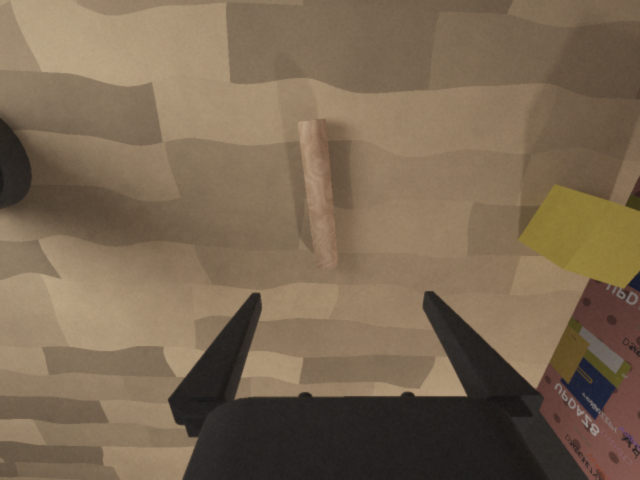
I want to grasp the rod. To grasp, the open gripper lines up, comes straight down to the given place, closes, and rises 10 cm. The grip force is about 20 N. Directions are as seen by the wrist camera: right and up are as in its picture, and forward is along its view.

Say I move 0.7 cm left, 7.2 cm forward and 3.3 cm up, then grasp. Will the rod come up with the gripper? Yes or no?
No
